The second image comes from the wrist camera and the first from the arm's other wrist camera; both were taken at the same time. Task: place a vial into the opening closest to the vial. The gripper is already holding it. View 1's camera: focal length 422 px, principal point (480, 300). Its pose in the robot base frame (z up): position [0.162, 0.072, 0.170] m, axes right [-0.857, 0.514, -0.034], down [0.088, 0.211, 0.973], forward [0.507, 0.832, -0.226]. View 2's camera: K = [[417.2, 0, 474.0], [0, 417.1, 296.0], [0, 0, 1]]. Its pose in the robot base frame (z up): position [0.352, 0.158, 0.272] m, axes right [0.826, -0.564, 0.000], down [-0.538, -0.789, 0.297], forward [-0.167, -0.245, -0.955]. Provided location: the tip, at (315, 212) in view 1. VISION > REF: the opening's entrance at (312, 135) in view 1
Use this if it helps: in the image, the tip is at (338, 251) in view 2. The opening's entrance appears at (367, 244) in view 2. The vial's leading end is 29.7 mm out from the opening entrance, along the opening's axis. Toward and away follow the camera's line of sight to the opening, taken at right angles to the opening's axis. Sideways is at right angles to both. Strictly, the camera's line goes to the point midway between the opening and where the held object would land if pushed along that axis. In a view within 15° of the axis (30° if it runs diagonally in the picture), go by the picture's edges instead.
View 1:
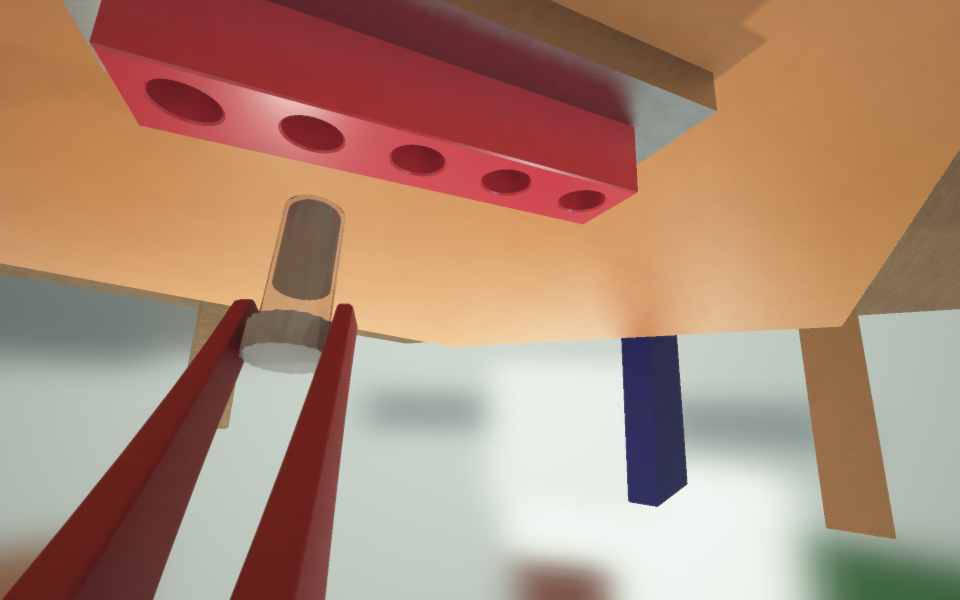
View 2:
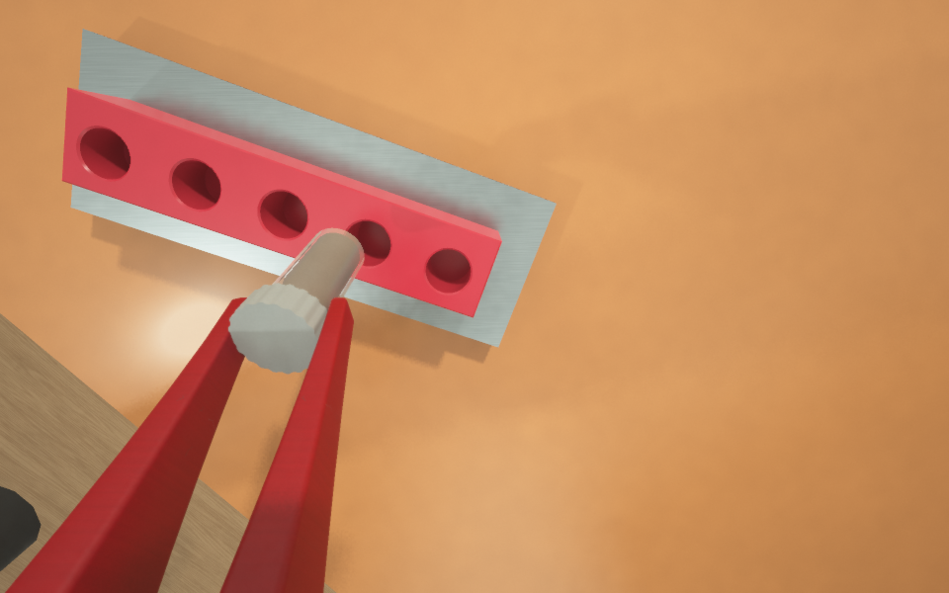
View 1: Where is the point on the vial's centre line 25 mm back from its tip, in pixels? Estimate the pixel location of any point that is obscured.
(304, 270)

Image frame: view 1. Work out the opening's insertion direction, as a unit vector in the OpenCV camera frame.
[0.03, -0.97, 0.23]

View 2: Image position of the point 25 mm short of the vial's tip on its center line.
(315, 283)

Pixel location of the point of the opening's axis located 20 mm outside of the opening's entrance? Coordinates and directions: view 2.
(355, 252)

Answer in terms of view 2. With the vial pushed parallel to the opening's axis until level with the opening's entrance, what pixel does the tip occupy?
(358, 239)

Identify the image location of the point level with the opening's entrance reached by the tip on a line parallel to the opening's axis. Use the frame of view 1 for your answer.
(325, 140)

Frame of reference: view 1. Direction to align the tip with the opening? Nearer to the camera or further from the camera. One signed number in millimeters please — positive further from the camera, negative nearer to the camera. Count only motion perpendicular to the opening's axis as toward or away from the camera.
-1

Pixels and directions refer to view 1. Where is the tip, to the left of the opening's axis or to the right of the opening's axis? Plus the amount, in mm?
right, 5 mm

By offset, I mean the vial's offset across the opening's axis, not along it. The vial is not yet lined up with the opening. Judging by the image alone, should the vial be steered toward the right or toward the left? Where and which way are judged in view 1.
Toward the left

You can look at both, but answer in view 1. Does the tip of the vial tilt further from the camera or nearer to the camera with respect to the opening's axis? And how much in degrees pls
further, 16.0°

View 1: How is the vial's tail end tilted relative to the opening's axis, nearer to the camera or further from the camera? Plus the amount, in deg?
nearer, 16.0°

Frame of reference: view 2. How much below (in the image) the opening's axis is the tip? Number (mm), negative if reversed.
-2

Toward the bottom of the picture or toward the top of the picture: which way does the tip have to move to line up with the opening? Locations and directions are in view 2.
down

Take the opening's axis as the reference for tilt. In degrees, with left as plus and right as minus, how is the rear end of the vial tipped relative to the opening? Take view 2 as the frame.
+3.2°

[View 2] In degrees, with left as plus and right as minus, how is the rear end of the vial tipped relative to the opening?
+3.2°
